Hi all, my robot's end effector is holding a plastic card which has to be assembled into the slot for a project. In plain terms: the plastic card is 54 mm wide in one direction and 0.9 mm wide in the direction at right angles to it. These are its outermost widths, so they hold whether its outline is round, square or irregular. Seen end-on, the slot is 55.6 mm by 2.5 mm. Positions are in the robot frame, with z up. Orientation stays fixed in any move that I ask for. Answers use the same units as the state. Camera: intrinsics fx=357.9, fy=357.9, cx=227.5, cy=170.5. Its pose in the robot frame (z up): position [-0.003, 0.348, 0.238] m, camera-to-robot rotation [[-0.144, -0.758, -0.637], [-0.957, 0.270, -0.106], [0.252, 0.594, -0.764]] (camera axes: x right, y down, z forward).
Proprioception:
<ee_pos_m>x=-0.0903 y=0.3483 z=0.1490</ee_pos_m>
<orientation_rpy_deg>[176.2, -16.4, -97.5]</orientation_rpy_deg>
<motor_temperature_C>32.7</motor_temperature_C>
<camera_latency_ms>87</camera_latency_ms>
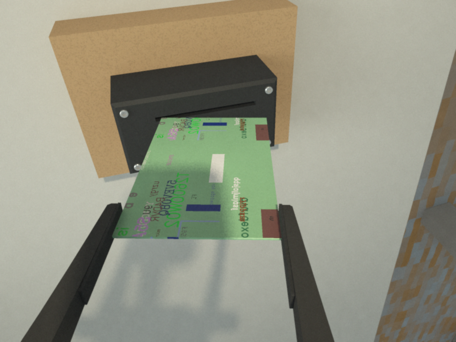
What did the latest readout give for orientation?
[176.2, -16.4, -97.5]

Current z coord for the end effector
0.1490 m
